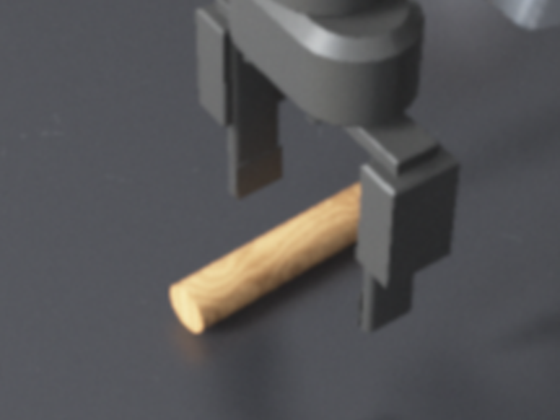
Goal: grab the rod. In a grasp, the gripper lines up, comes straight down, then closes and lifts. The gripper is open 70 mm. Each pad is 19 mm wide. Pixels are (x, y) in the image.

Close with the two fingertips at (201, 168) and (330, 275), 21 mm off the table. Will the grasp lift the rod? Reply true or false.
false
